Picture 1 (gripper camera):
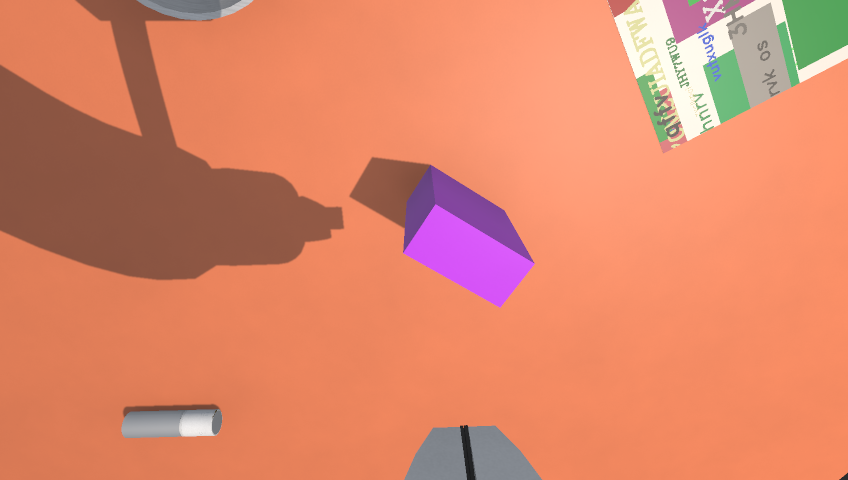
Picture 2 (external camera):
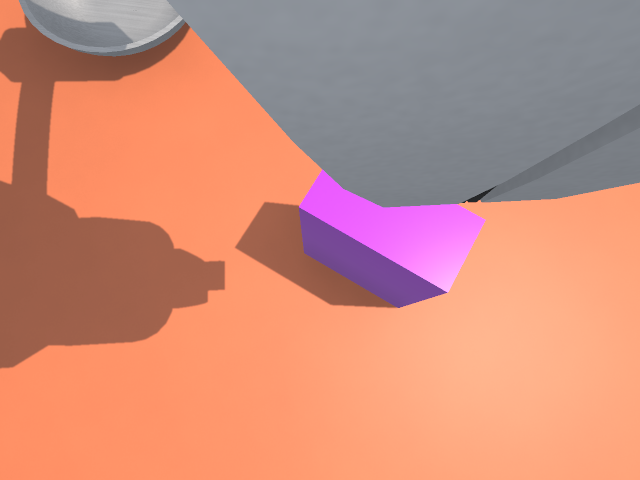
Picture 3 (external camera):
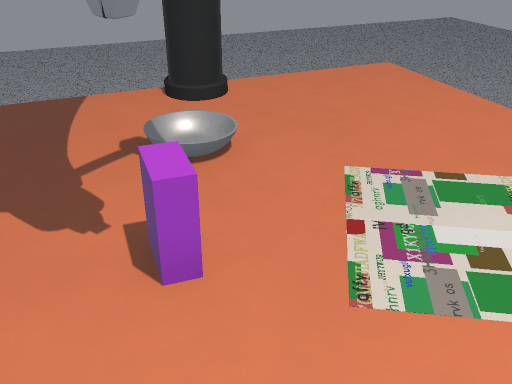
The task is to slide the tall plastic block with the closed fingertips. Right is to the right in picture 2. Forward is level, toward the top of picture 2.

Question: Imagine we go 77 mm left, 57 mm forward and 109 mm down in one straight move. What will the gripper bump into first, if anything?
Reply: Nothing
